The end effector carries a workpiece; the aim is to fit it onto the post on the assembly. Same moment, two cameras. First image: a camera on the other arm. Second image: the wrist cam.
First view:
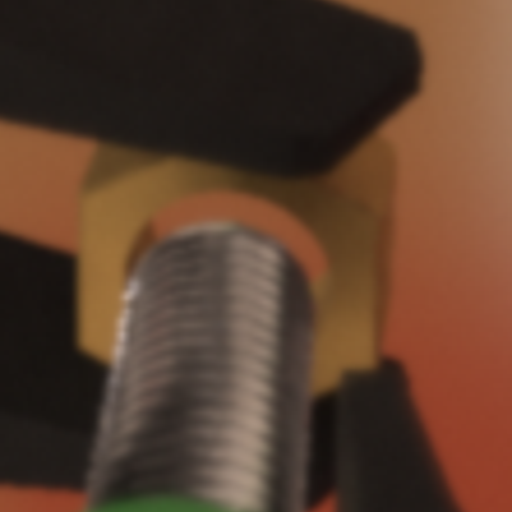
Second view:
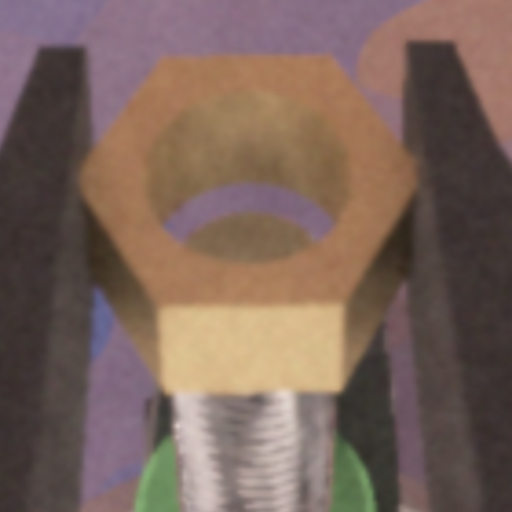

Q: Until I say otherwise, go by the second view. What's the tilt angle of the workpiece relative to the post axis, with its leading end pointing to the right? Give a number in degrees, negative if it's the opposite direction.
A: 0
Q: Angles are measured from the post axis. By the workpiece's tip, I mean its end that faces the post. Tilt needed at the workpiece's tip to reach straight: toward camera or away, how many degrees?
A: Away, 4°
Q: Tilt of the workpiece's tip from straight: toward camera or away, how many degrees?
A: Toward, 4°
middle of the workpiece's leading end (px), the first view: [227, 285]
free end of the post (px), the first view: [222, 300]
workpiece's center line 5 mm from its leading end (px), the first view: [240, 240]
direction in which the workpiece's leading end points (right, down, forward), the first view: [-0.16, 0.42, -0.89]
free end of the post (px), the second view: [250, 283]
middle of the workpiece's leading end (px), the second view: [249, 265]
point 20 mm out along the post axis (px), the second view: [247, 82]
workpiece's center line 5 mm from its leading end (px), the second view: [248, 213]
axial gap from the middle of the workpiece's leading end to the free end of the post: 1.6 mm
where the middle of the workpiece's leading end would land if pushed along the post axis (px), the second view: [250, 280]
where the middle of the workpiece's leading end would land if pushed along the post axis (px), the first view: [225, 300]
